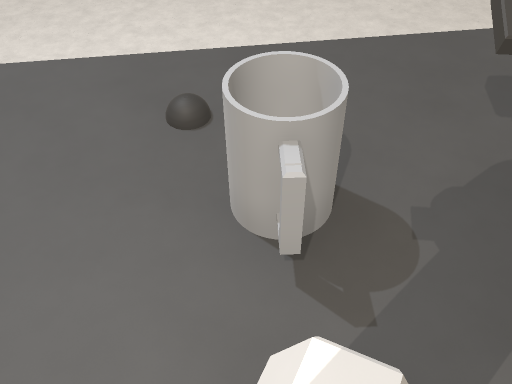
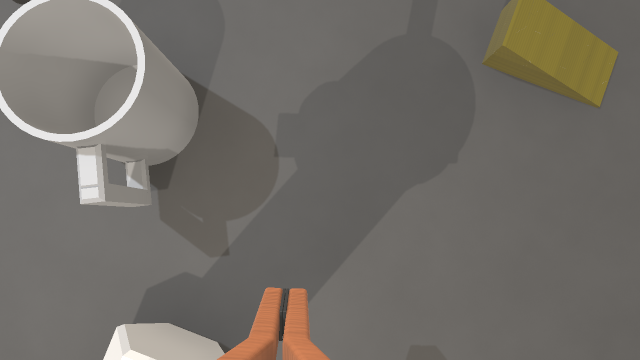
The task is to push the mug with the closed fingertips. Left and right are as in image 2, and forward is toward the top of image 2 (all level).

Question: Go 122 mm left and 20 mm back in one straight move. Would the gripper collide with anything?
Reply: No.
